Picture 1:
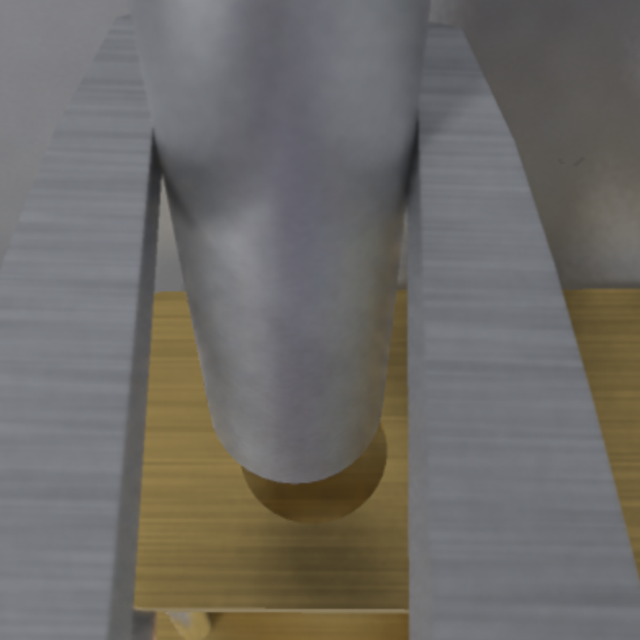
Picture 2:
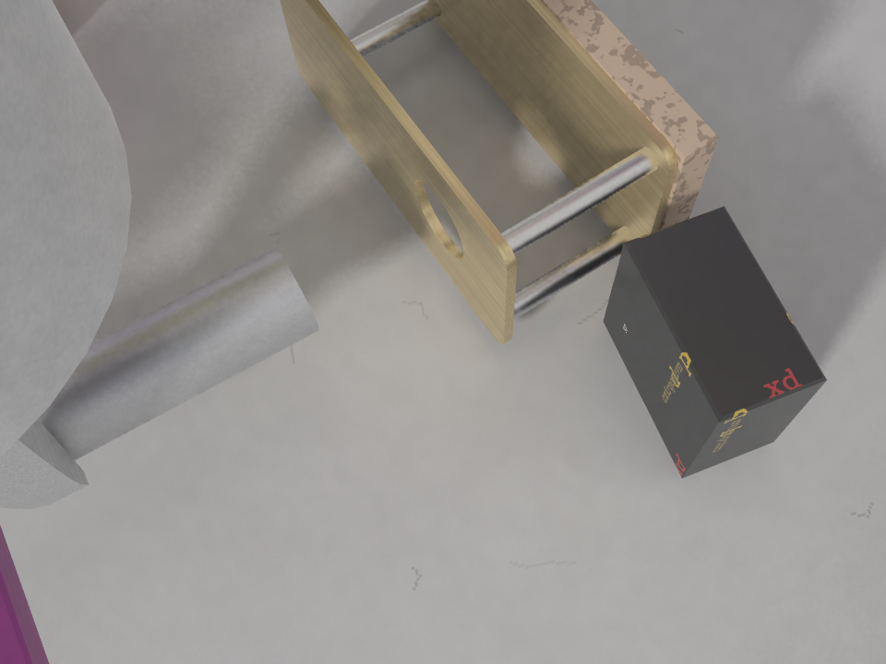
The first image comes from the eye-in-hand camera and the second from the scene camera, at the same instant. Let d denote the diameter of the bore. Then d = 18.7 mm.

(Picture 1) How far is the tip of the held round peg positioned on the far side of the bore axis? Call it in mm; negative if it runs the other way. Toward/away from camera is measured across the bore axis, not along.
-5
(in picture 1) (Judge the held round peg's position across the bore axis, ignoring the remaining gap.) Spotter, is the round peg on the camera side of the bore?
Yes
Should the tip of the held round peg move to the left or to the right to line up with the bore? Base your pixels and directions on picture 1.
right
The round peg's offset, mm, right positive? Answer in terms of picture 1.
-1 mm
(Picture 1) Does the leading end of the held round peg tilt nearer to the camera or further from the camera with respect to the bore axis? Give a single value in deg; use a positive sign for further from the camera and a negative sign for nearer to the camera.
1
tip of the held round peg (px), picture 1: (295, 397)
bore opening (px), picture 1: (313, 450)
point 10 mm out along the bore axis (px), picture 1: (309, 425)
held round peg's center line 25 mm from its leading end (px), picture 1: (292, 305)
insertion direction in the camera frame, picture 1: [0.05, 0.47, 0.88]
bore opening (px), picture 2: (438, 219)
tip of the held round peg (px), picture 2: (297, 289)
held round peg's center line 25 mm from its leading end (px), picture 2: (181, 349)
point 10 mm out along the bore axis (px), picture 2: (397, 243)
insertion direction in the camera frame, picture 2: [0.84, -0.51, 0.19]
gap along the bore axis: 33 mm
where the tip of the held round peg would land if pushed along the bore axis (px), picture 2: (437, 208)
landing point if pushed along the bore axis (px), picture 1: (312, 486)
